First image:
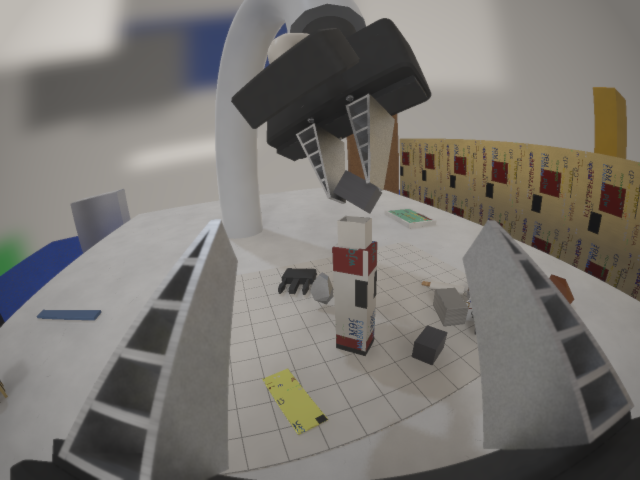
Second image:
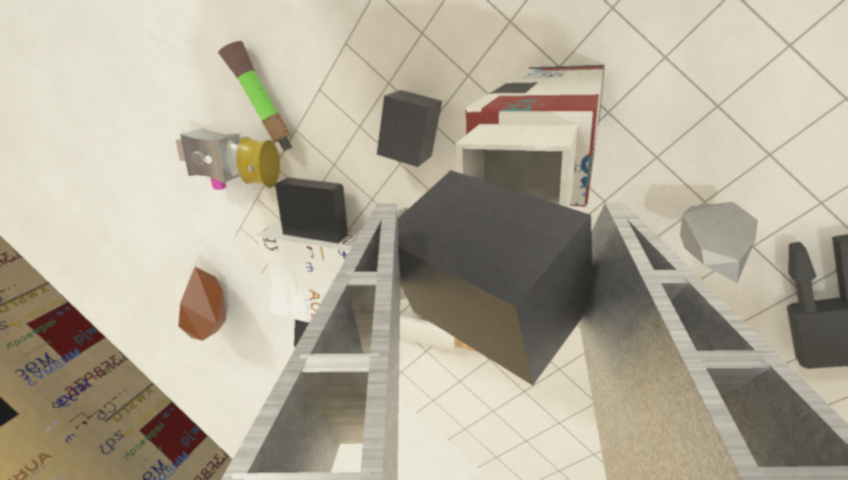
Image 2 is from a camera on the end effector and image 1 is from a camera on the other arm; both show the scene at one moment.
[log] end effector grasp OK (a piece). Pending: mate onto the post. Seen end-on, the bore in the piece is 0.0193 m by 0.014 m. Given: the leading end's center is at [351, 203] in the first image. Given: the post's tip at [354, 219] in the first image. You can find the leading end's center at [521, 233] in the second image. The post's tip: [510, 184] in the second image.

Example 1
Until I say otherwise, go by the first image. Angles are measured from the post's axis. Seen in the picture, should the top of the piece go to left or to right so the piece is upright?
left
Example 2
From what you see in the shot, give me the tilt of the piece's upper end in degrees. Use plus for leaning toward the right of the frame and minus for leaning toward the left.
32°
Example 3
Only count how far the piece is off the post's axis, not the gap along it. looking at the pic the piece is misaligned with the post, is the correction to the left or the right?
to the right
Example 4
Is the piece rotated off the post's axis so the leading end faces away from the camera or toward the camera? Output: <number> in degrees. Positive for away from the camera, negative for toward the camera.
-12
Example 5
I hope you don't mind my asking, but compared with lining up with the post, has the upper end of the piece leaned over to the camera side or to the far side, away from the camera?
Far side
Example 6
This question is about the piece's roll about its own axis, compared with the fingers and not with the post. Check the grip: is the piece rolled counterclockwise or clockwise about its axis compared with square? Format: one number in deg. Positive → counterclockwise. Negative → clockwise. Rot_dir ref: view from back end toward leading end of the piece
21
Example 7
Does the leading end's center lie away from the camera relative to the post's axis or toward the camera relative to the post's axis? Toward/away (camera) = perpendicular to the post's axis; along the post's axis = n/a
away
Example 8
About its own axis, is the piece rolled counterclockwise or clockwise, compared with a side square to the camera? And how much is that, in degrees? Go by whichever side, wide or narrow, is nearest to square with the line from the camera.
clockwise, 19 deg
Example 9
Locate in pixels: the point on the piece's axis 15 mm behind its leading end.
[363, 183]
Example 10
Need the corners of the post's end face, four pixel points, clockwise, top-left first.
[337, 220], [345, 215], [371, 217], [364, 223]
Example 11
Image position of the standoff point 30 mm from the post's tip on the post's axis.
[353, 172]
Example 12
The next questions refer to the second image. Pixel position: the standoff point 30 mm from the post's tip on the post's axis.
[459, 266]
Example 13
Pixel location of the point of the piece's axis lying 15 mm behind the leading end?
[460, 302]
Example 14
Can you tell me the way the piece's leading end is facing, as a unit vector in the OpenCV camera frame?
[0.66, -0.64, 0.40]
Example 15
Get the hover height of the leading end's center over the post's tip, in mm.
9.1 mm
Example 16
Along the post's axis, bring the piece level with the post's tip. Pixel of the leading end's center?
[530, 212]
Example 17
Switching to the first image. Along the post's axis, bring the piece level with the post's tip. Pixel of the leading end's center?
[352, 217]
